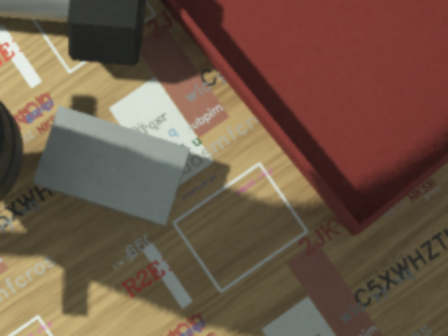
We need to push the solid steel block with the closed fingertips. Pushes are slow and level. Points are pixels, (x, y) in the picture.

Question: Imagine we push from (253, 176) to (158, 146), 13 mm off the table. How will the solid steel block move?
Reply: It slides, and turns counterclockwise by about 15° (seen from above).

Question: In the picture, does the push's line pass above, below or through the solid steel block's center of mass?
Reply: Above it

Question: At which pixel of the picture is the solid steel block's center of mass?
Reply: (112, 167)
